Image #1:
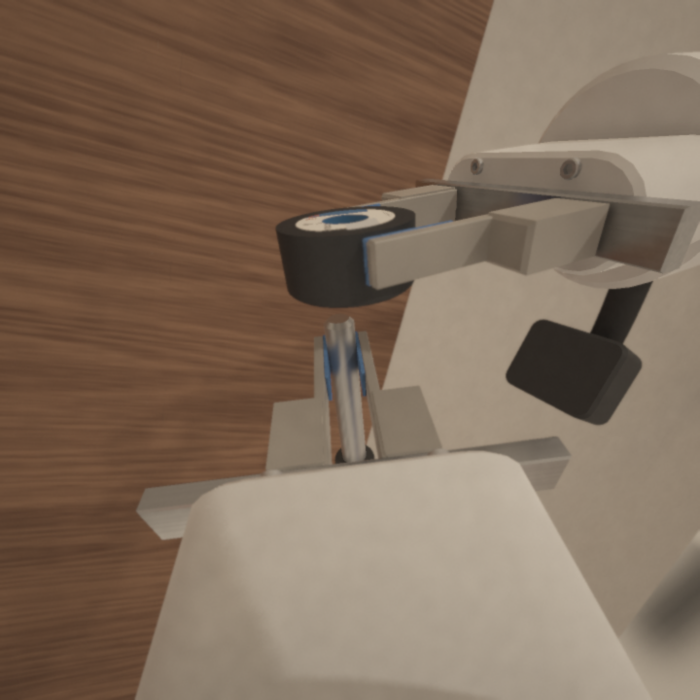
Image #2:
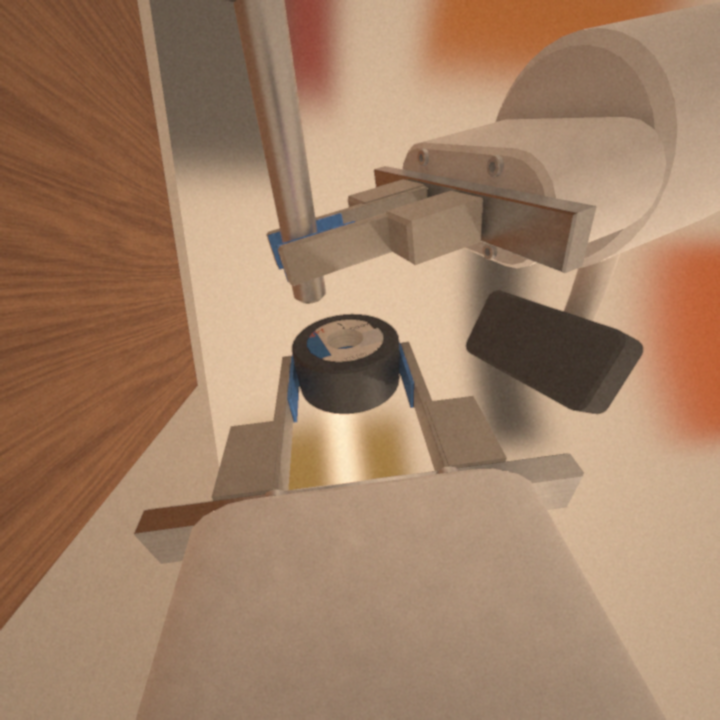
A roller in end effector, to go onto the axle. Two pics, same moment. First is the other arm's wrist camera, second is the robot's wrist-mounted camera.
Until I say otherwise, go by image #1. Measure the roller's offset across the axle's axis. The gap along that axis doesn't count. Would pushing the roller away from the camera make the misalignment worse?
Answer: No

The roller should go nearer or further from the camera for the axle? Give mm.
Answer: Further, 7.7 mm.

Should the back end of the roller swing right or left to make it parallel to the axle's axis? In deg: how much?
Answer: 0.0°
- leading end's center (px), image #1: (350, 282)
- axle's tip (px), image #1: (338, 318)
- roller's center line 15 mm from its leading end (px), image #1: (345, 226)
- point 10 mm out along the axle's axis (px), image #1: (334, 289)
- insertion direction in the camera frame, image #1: [0.09, 0.85, 0.52]
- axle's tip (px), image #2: (310, 298)
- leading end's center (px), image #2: (344, 338)
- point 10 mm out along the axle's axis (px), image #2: (315, 326)
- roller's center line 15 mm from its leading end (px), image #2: (349, 374)
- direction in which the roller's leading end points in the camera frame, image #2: [-0.07, -0.81, -0.58]
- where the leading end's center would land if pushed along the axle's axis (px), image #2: (340, 298)
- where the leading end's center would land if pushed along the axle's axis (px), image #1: (354, 328)
